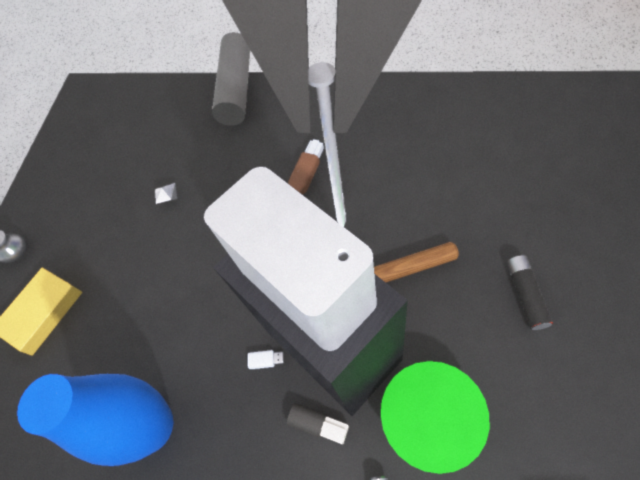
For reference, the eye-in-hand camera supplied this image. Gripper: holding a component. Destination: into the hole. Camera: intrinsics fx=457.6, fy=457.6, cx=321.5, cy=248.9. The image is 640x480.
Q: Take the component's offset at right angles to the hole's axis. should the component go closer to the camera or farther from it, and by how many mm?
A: farther from the camera, 1 mm

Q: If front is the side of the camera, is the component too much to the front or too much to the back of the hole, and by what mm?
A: Too much to the front, 1 mm.

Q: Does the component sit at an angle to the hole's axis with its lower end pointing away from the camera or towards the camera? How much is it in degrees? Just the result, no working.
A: Towards, 1°

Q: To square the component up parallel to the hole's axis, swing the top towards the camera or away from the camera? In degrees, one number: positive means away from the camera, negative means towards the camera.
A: -1

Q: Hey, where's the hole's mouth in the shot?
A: (342, 255)

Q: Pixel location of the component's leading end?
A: (342, 226)

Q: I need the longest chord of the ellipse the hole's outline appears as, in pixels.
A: 11 px

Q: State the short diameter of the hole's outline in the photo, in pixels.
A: 10 px

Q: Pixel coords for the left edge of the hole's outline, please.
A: (337, 256)

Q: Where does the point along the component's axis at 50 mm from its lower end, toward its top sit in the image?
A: (326, 115)

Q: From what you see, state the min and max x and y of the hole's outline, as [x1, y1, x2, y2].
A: [337, 250, 348, 260]

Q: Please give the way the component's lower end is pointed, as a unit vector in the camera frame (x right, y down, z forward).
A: [0.11, 0.46, 0.88]

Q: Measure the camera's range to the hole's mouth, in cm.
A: 16.9 cm

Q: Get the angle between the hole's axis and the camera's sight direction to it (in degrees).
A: 26°

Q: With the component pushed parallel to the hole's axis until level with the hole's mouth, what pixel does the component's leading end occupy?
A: (348, 256)
